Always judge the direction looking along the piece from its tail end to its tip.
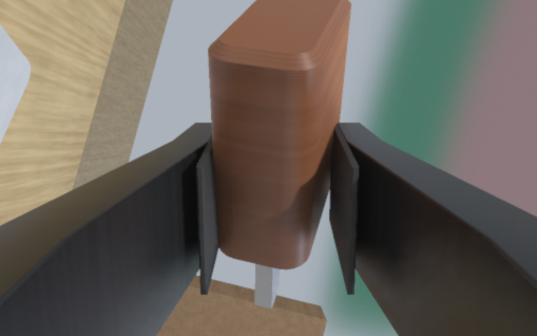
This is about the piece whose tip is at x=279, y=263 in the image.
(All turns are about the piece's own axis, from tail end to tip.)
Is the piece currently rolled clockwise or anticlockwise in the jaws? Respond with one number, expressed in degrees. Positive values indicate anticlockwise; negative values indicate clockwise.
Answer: -16

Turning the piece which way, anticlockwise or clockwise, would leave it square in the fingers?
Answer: anticlockwise
